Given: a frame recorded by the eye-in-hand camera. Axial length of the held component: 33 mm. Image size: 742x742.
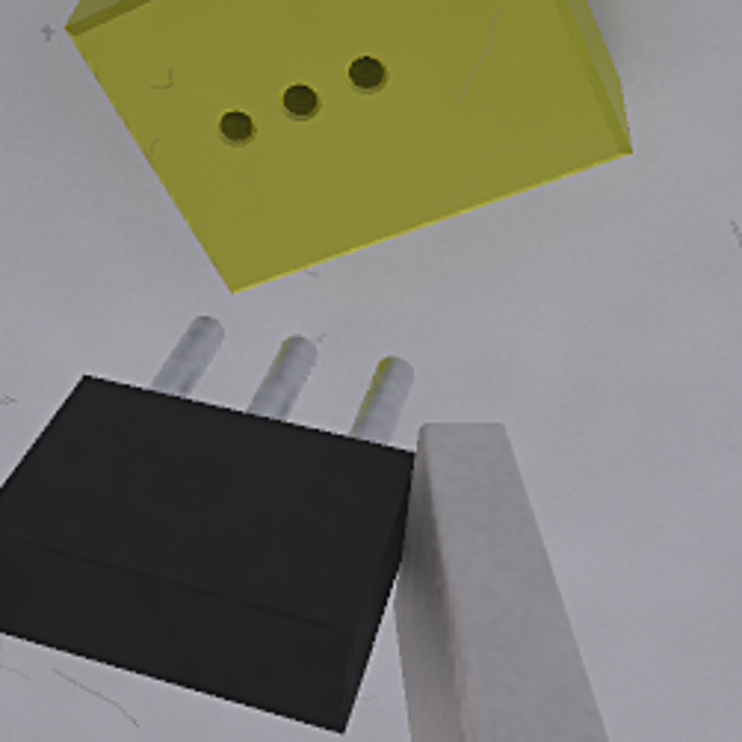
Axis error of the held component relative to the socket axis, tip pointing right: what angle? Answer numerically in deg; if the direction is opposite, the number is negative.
10

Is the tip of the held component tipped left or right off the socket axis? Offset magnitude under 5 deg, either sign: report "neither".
Right

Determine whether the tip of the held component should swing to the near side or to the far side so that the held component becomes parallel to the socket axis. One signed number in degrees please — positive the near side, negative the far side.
3

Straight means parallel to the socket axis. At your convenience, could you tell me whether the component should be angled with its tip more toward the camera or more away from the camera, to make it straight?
Toward

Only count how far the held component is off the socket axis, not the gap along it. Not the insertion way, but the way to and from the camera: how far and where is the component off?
1.6 mm too close to the camera

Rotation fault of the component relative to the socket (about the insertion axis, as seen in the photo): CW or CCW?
CW

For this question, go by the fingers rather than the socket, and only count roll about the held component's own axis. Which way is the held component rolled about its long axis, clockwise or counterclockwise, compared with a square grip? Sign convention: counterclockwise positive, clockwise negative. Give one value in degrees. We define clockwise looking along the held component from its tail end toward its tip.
-2

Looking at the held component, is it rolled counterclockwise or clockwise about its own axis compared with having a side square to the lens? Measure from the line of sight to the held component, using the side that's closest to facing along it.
Counterclockwise
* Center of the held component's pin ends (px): [299, 352]
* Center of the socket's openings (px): [299, 102]
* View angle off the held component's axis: 37 deg
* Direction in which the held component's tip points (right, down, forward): [0.33, -0.49, 0.81]
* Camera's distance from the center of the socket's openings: 14.9 cm
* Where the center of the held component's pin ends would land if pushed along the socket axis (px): [345, 97]
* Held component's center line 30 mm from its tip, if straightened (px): [247, 641]
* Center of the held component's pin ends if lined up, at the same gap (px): [240, 354]
